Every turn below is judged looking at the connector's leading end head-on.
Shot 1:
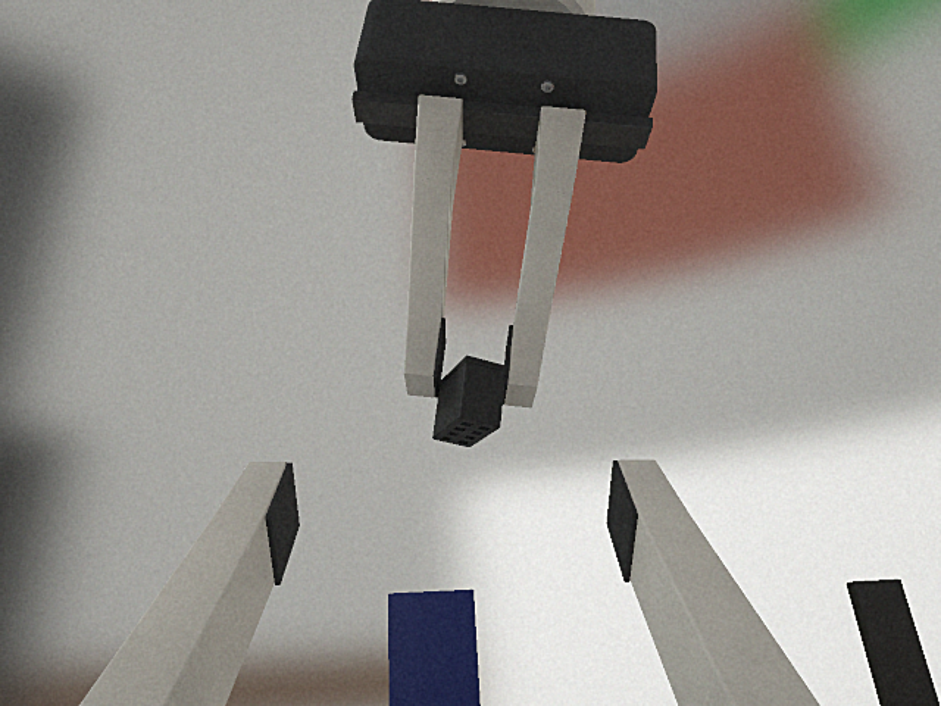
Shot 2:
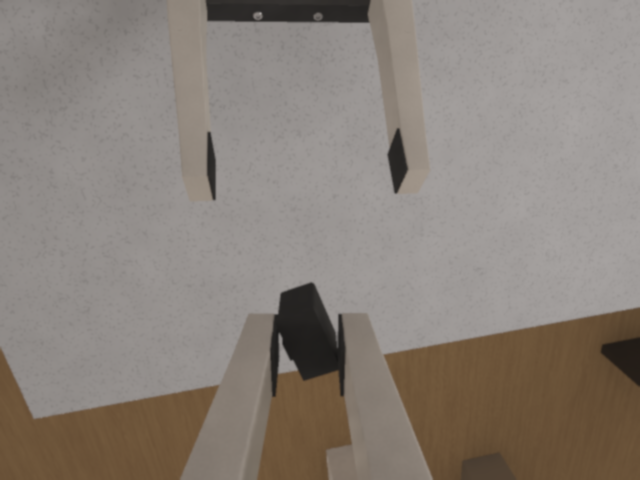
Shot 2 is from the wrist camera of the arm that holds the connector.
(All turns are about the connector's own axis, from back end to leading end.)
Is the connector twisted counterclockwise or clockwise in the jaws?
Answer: Clockwise

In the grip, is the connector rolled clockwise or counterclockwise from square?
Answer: Clockwise
